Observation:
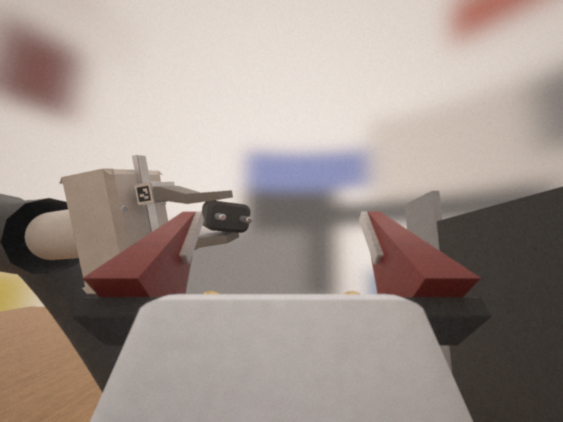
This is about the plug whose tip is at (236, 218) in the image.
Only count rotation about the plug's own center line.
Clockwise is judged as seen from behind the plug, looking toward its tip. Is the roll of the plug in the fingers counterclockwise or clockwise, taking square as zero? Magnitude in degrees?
counterclockwise, 16.1°

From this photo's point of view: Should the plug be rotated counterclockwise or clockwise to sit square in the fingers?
counterclockwise

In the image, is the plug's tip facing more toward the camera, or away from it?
toward
